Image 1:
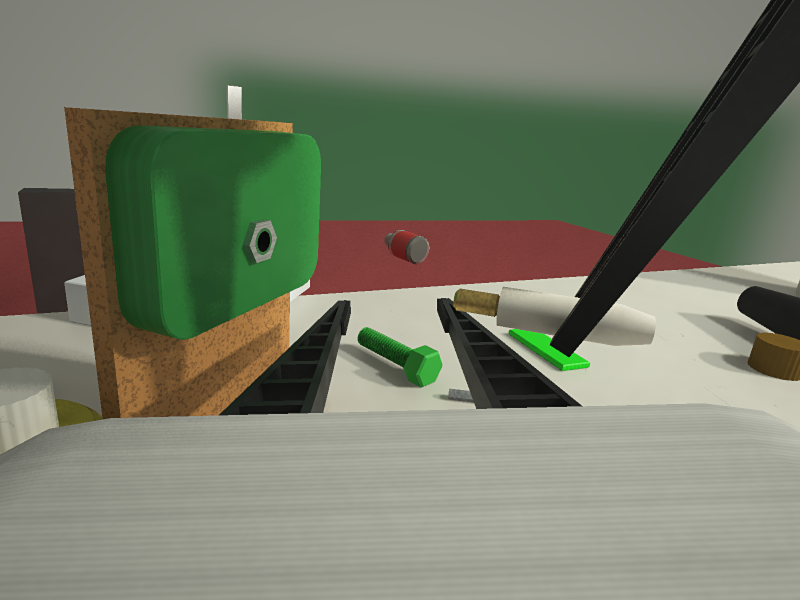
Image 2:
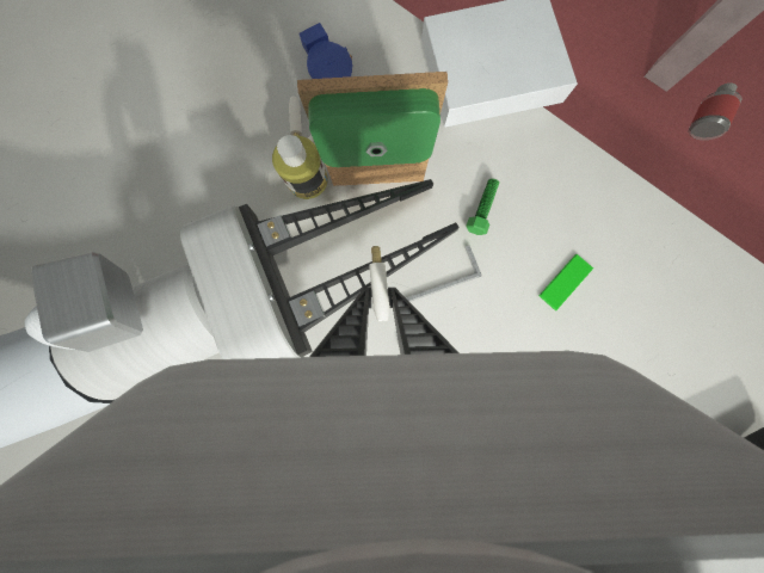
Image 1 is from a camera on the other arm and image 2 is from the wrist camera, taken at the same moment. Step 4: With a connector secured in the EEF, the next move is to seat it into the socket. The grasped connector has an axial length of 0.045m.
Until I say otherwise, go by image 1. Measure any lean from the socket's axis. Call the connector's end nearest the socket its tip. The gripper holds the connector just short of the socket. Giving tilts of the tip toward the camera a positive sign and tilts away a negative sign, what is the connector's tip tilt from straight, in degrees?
+2°
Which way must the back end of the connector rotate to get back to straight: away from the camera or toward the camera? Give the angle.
Toward the camera, 2°
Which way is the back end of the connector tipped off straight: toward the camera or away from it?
The back end is tipped away from the camera.
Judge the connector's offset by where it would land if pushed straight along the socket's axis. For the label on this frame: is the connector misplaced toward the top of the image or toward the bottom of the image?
Bottom
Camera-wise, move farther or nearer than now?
Farther
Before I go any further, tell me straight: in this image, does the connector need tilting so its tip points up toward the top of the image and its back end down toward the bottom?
Yes
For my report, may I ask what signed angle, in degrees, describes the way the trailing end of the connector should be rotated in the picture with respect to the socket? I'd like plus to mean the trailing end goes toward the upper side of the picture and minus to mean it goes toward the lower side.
-2°
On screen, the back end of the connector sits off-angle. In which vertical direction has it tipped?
Up
